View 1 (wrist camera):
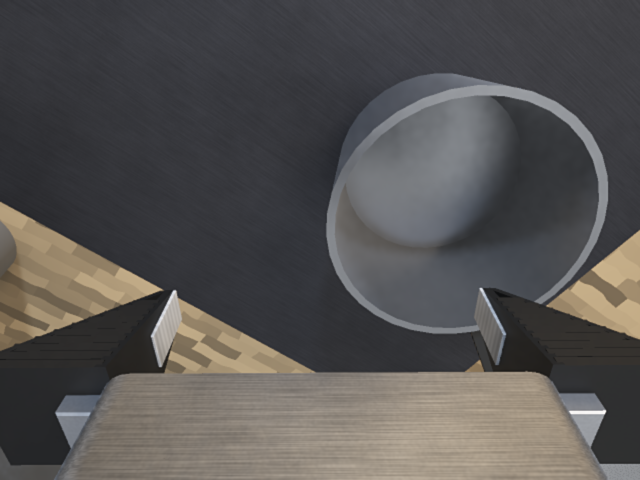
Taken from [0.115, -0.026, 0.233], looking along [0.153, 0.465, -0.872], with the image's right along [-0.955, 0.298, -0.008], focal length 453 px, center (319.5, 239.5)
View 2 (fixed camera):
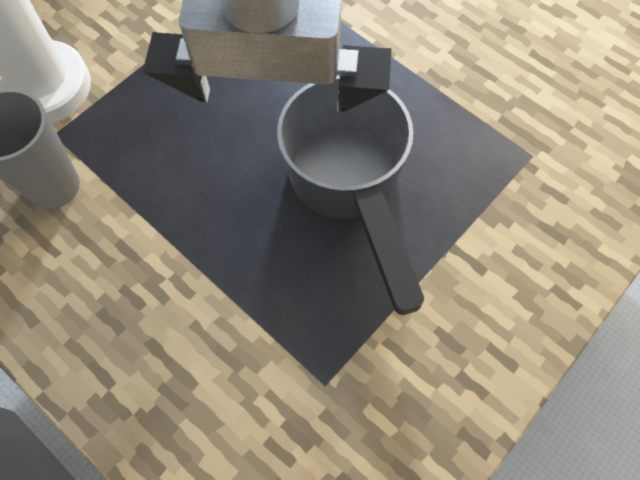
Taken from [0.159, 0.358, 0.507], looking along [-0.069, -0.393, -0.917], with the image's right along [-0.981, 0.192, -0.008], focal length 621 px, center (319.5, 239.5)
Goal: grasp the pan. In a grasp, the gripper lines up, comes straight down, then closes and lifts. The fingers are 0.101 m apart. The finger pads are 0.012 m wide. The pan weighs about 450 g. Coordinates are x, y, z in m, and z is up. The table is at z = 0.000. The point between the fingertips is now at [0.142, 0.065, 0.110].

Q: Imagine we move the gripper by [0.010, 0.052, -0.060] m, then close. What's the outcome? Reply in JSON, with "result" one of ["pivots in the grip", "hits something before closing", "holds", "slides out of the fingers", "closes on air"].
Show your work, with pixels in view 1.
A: Open fingertips: [238, 314] and [435, 313]
Their height above the table: 0.049 m
Way in: a finger hits the pan at [444, 332].
Answer: {"result": "hits something before closing"}

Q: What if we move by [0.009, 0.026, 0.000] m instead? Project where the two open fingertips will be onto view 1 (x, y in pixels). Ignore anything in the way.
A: [188, 365] and [461, 363]

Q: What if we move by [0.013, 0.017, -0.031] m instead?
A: [190, 298] and [429, 296]
